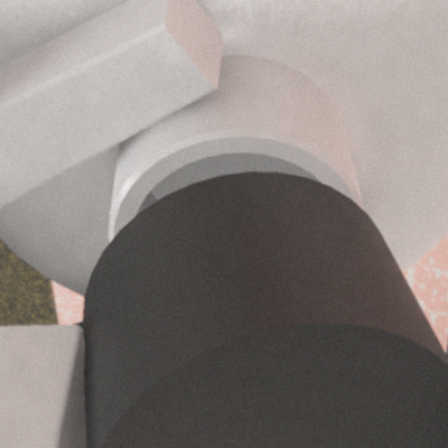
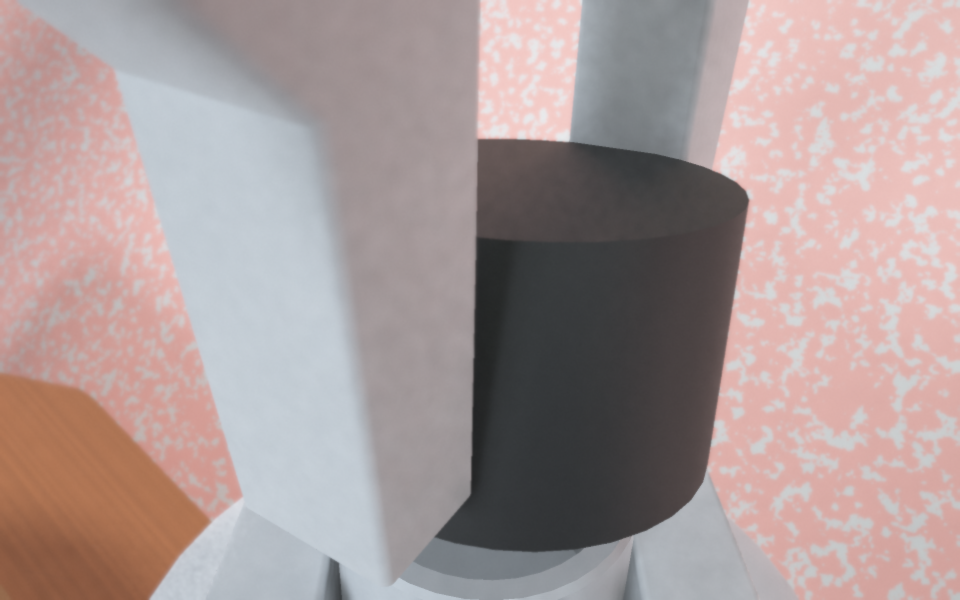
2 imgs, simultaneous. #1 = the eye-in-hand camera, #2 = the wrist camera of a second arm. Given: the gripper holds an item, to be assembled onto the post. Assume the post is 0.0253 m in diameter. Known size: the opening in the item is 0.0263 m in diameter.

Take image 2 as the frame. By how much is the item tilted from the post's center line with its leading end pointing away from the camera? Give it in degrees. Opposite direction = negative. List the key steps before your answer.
If it were straight, the item would be seen about 50° from end-on
It's seen about 59° from end-on
Its tail end leans 59 - 50 = 9° further from the camera, so its leading end points nearer to the camera
Answer: -9

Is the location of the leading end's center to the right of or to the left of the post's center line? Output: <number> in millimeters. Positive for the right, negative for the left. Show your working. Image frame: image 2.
Leading end at (515, 431), post at (486, 479)
Gap along the axis ≈ 6.4 mm
Pushed straight on, it lands at (511, 491)
Its miss has a component of 26.0 px to the right
Scale that way ≈ 12.05 px/mm
Offset = 26.0 / 12.05 = 2.2 mm
Answer: +2.2

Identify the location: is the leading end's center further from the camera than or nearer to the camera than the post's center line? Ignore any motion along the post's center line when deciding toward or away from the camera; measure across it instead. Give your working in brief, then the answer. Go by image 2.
Image 2: leading end at (515, 431), post at (486, 479)
Image 1: leading end at (241, 304), post at (238, 239)
Let g be the gap along the axis, d the offset away from image 2's camera, and s the offset to the right in image 2
s ≈ 2.2 mm
In image 2 it looks 3.8 mm out along the axis: 0.73 g + 0.69 d - 0.01 s = 3.8
In image 1 it looks 6.0 mm out along the axis: 0.65 g - 0.37 d + 0.67 s = 6.0
Solving: g = 6.3 mm, d = -1.1 mm
Answer: Nearer
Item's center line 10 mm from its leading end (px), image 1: (262, 380)
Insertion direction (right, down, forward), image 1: [-0.07, -0.53, 0.84]
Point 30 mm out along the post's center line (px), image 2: (499, 135)
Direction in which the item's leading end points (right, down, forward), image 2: [-0.03, 0.93, 0.37]
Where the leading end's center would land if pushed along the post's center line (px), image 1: (239, 258)
